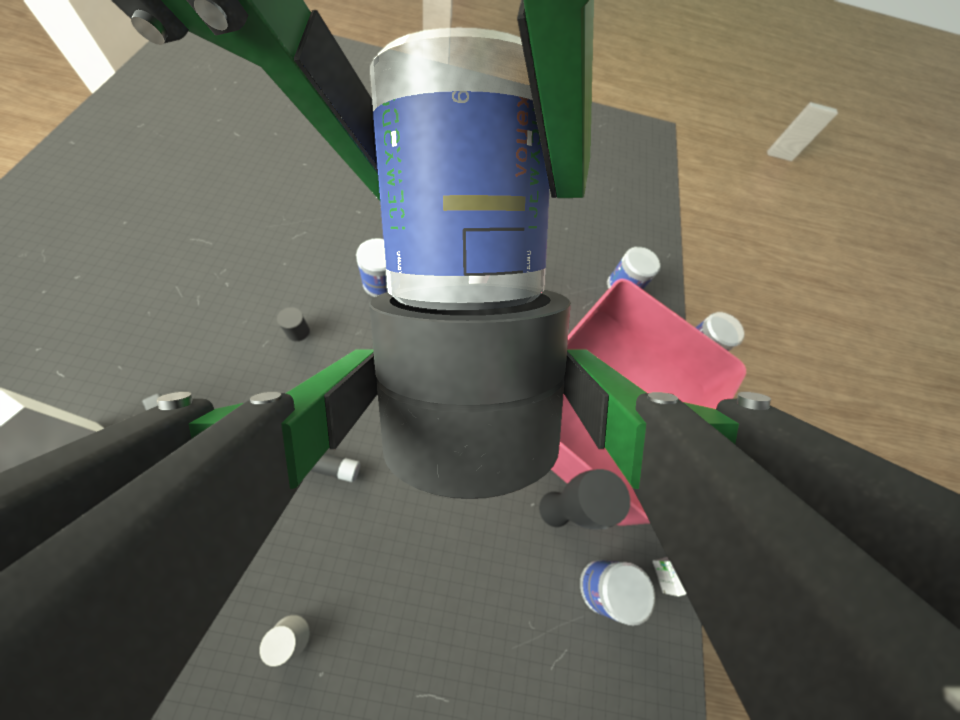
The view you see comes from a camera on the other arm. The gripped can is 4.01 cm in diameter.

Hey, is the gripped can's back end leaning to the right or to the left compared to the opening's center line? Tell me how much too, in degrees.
0°
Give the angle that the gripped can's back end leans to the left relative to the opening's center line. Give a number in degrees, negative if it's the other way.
0
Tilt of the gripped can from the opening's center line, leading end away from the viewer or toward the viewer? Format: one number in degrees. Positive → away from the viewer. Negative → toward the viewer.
0
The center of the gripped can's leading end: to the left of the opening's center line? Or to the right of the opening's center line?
left
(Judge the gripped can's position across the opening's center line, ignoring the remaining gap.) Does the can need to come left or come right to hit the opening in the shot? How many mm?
Right, 1.0 mm
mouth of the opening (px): (470, 297)
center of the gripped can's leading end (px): (466, 295)
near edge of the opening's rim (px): (471, 315)
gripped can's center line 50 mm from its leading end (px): (463, 68)
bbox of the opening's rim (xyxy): [389, 285, 550, 315]
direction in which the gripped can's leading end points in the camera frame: [0.00, 0.94, 0.33]
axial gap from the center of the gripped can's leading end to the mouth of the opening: 1.0 mm
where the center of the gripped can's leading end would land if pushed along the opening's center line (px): (466, 299)
